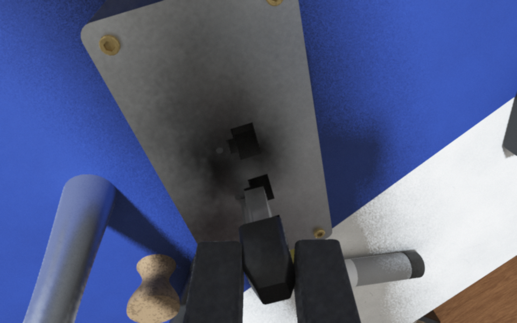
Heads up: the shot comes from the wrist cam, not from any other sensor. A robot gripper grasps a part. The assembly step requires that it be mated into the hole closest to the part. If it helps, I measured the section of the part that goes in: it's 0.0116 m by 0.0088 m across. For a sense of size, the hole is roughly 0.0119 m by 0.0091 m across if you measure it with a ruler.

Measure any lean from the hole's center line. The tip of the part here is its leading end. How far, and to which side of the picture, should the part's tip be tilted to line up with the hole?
4° to the left
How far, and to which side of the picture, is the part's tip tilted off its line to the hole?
4° to the right
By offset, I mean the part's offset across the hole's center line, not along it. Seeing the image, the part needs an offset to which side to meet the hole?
The right
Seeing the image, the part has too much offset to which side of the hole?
The left
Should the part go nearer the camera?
Yes
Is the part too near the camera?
No
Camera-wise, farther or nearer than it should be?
Farther
